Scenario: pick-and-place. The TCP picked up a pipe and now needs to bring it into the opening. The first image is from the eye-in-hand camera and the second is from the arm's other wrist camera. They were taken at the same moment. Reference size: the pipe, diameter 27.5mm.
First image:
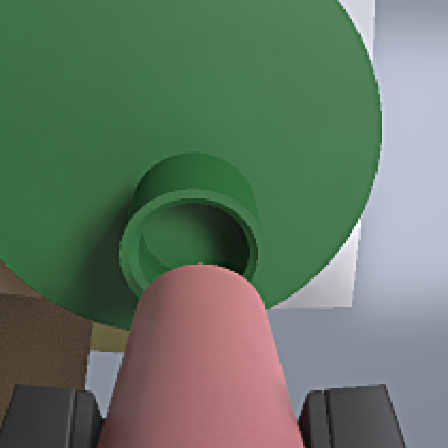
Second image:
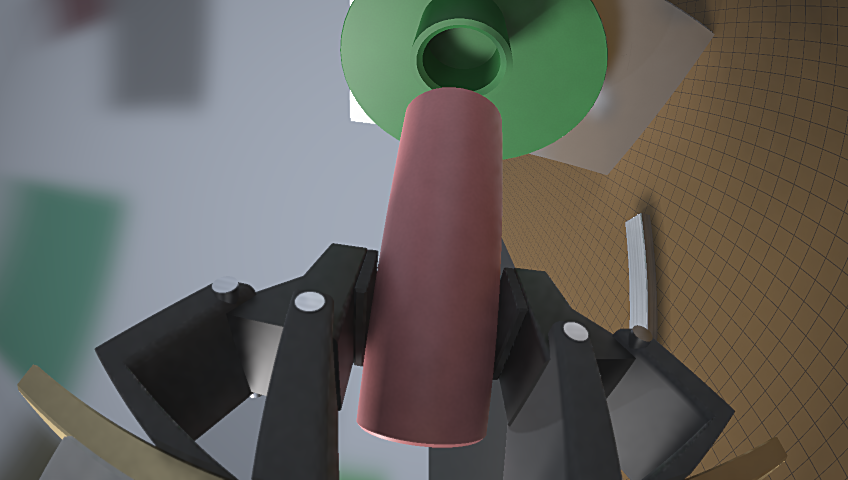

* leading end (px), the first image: (200, 325)
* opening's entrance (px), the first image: (193, 256)
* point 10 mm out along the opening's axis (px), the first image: (193, 273)
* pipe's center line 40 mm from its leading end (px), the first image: (200, 411)
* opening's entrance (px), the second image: (461, 64)
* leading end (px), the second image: (453, 122)
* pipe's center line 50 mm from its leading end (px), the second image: (435, 301)
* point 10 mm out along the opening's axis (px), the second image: (460, 78)
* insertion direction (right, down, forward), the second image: [0.11, -0.87, 0.48]
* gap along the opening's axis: 35 mm
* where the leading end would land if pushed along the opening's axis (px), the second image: (457, 62)
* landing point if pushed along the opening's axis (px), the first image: (199, 259)
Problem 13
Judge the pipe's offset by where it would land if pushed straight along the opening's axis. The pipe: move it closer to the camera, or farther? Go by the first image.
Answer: Closer
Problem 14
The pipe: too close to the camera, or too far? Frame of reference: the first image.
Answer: Too far
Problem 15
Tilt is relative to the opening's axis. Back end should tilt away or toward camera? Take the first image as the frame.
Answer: away
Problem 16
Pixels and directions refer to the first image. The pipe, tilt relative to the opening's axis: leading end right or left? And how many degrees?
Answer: 0°
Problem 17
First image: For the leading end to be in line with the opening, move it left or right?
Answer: left
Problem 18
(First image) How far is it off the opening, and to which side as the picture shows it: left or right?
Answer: 1 mm to the right
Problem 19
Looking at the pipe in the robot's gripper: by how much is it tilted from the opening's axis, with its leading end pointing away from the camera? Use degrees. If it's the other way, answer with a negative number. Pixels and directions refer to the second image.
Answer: -9
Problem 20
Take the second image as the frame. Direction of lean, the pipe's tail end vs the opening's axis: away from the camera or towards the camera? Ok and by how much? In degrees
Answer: away, 9°
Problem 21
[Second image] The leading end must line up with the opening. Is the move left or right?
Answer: right
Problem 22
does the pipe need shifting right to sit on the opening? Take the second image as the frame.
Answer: yes
